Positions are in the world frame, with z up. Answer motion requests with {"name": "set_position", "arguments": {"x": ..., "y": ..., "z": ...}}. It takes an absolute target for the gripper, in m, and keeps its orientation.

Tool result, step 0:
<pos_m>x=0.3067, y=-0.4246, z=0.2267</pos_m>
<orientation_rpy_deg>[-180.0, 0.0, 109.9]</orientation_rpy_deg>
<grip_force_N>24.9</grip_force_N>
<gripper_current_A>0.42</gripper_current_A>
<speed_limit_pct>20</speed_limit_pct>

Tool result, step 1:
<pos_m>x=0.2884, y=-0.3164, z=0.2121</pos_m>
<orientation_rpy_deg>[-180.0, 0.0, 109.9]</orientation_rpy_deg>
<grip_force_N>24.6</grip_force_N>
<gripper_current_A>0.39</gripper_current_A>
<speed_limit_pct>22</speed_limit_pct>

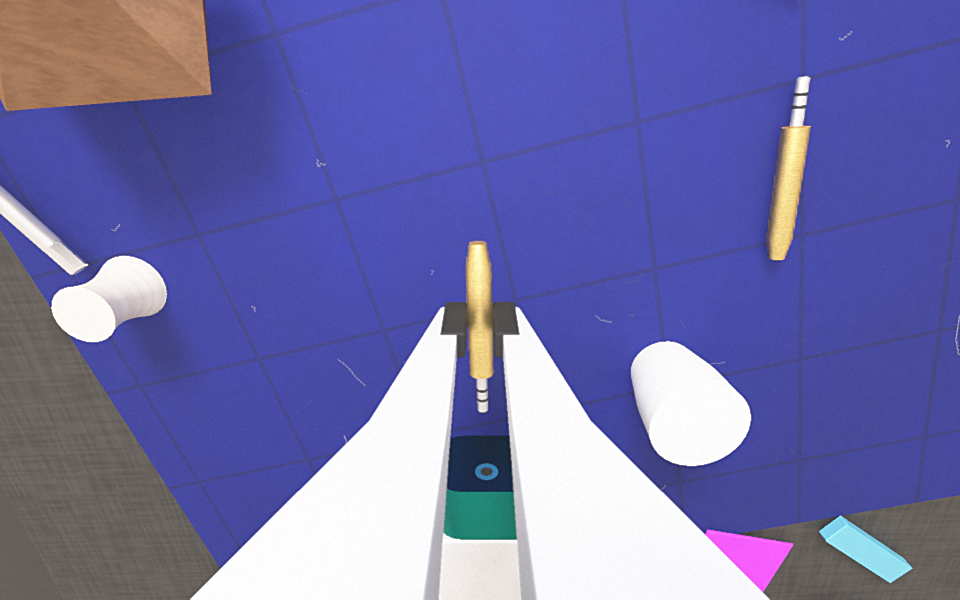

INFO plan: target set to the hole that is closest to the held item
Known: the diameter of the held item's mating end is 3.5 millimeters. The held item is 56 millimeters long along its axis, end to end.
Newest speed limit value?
22%
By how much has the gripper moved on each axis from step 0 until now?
x=-0.0183, y=0.1082, z=-0.0146
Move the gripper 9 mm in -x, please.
{"name": "set_position", "arguments": {"x": 0.2794, "y": -0.3164, "z": 0.2121}}
